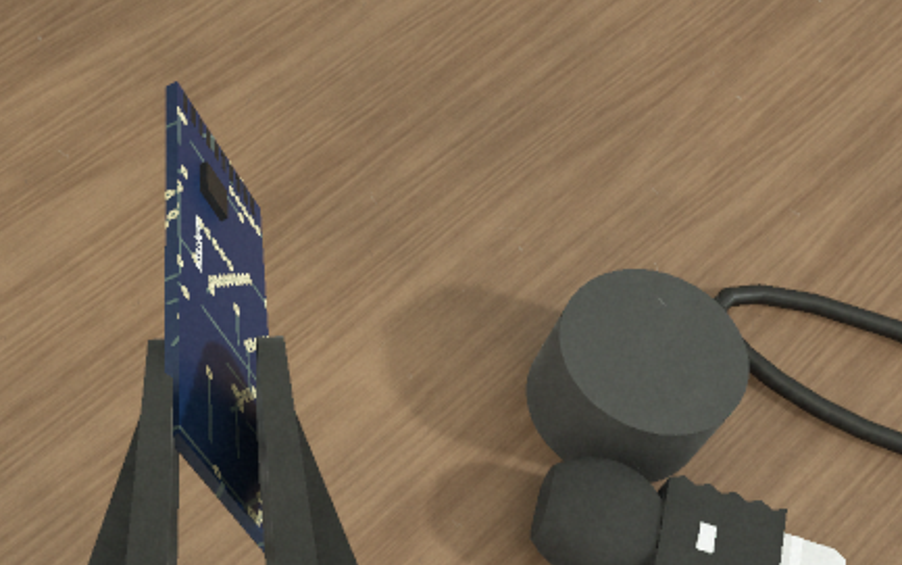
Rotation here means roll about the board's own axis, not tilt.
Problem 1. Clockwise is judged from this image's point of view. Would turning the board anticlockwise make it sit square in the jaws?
No
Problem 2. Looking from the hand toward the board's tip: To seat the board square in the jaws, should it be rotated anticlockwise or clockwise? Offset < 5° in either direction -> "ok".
Clockwise
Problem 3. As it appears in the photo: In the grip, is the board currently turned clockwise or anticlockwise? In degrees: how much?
Anticlockwise, 27°
